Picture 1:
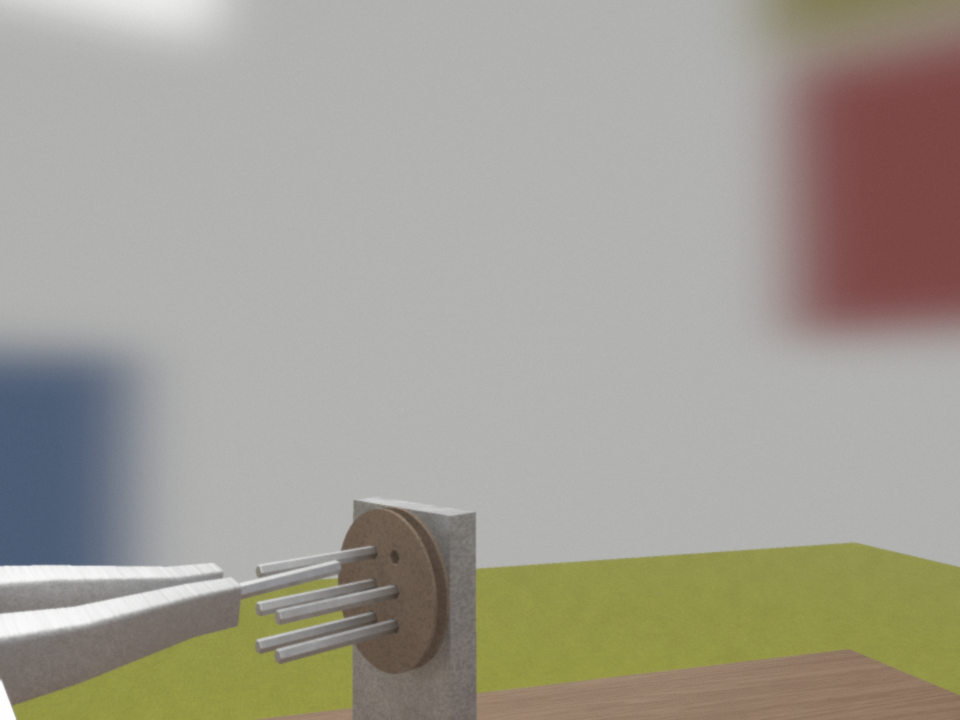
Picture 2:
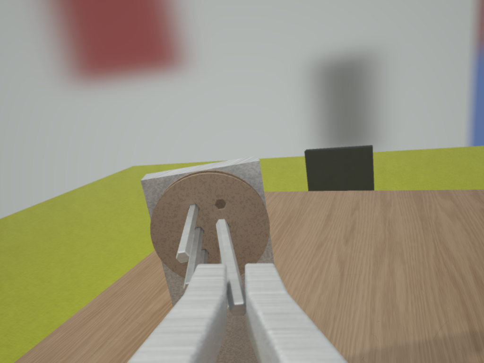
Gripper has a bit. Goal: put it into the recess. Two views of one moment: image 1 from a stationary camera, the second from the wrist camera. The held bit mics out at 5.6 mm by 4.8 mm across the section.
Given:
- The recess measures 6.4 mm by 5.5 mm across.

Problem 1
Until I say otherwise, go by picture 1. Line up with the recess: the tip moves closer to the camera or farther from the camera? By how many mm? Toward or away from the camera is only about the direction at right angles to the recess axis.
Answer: farther, 1 mm
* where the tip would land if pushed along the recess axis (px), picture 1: x=395, y=556
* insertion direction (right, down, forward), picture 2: [-0.07, -0.27, 0.96]
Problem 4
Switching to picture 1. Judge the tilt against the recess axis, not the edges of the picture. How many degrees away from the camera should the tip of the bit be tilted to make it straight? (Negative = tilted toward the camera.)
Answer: -4°
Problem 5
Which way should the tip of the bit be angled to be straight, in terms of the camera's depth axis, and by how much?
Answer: Toward the camera, 4°
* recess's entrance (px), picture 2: x=220, y=204
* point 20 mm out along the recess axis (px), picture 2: x=220, y=218
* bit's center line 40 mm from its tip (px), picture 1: x=245, y=590
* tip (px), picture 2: x=221, y=223
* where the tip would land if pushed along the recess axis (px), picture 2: x=221, y=203
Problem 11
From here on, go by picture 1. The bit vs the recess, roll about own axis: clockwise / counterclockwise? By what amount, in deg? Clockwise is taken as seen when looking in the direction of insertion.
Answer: clockwise, 9 degrees
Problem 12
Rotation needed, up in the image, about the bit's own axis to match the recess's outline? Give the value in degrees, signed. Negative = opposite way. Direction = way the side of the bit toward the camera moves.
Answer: 9
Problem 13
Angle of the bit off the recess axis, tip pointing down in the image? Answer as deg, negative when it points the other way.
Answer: -3
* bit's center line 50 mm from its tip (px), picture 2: x=234, y=288
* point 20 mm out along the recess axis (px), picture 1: x=354, y=564
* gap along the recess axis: 28 mm
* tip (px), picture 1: x=337, y=566
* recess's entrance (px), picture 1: x=394, y=557
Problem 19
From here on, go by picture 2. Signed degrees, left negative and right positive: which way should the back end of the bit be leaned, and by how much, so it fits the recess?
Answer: -5°
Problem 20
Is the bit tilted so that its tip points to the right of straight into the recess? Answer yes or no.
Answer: no
